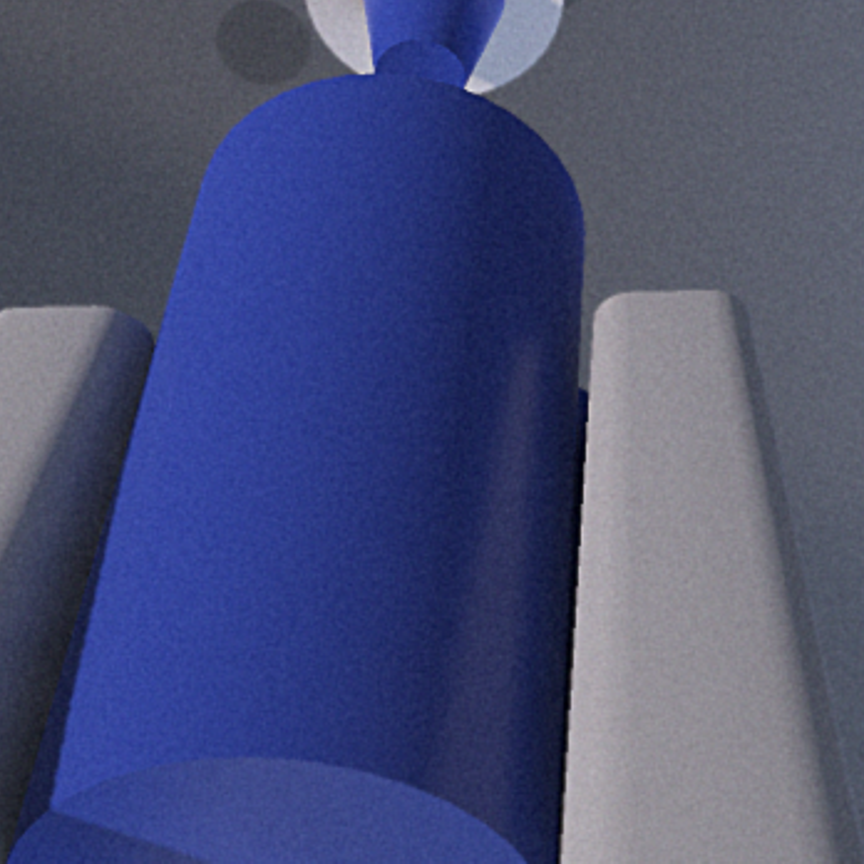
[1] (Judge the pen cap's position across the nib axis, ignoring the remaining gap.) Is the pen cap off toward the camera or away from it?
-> away
